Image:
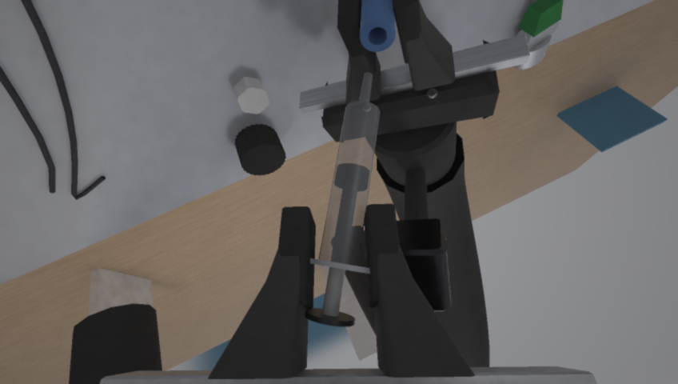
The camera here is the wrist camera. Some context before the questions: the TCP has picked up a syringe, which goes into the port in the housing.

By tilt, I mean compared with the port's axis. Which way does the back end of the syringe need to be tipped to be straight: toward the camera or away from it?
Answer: The back end needs to be tipped toward the camera.
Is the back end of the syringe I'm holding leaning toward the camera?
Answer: No.
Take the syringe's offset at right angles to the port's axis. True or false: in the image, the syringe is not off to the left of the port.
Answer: False
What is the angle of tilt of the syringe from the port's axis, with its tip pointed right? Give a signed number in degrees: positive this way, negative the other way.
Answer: 6
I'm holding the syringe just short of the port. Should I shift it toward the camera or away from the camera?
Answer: I should shift it toward the camera.
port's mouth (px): [377, 36]
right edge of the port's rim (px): [387, 36]
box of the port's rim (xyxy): [368, 27, 387, 44]
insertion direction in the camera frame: [0.07, -0.93, 0.37]
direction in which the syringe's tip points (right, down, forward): [0.16, -0.95, 0.25]
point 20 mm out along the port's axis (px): [376, 76]
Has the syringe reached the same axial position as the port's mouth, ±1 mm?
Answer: no
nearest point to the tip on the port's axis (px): [377, 61]
